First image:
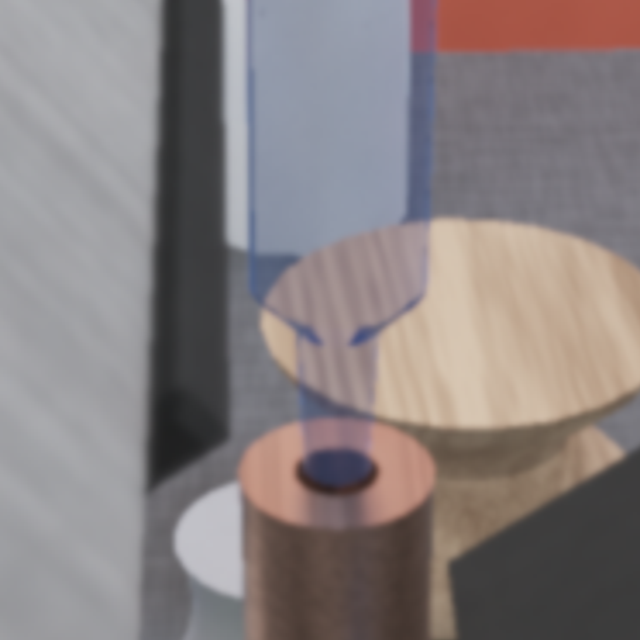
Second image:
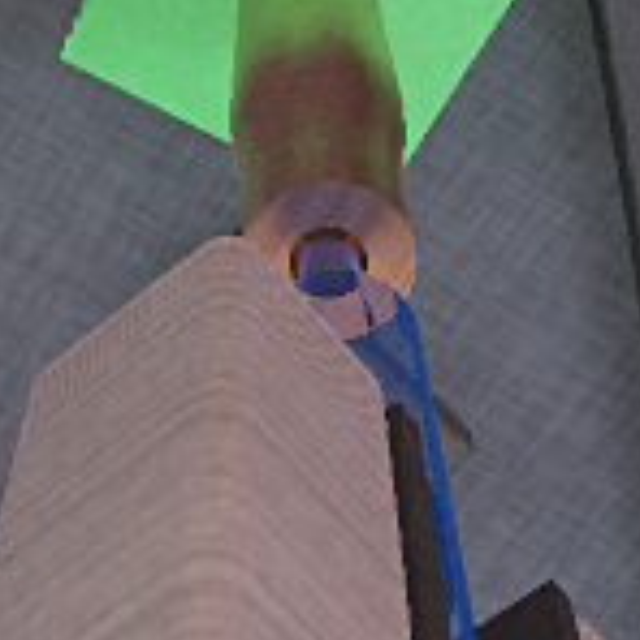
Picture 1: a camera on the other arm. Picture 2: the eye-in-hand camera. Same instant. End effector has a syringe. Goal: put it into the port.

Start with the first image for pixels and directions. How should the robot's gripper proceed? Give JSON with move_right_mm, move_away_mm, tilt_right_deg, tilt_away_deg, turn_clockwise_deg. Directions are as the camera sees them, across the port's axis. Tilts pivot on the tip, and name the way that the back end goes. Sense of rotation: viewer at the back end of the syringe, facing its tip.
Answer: {"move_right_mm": 0.0, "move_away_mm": 0.0, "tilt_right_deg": -1, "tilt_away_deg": 0, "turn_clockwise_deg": 0}
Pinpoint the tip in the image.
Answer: (336, 466)
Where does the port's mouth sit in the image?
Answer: (336, 471)
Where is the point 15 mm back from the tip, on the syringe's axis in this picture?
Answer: (338, 260)
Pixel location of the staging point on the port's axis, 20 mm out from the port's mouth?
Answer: (335, 190)
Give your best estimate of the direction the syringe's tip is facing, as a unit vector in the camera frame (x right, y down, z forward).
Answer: [0.02, 0.87, 0.50]
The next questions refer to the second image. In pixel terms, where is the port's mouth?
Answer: (328, 262)
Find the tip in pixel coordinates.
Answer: (328, 264)
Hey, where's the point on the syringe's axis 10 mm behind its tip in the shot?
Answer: (334, 324)
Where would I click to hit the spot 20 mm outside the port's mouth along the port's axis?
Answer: (338, 388)
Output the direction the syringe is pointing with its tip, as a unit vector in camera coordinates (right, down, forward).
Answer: [-0.01, -0.57, 0.82]
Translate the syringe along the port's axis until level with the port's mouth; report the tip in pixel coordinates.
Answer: (328, 262)
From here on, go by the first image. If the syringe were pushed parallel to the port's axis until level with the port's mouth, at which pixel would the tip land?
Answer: (336, 471)
